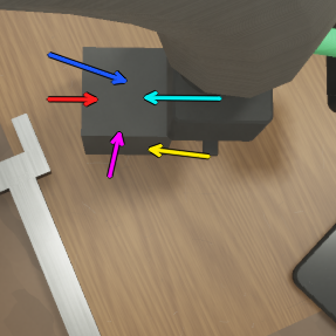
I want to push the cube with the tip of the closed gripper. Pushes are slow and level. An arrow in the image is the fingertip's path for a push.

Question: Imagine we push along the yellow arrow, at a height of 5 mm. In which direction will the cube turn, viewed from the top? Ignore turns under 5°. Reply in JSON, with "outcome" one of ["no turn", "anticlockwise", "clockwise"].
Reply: {"outcome": "clockwise"}

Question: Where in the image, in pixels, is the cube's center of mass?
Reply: (126, 104)

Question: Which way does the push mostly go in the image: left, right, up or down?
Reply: left

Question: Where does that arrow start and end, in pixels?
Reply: From (208, 156) to (150, 149)
